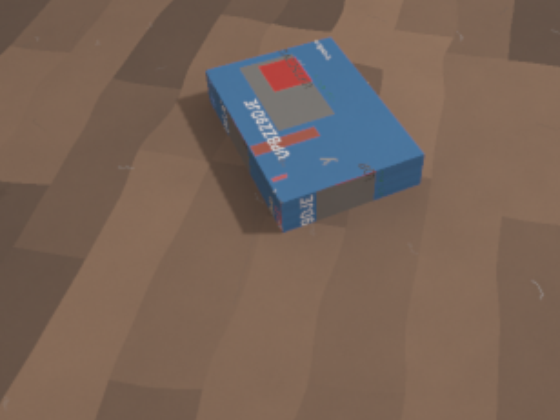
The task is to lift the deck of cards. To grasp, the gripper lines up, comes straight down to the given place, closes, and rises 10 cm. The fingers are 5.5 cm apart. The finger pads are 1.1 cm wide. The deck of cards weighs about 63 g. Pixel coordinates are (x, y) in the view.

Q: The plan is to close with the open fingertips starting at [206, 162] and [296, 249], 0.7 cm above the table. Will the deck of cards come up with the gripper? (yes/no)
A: no
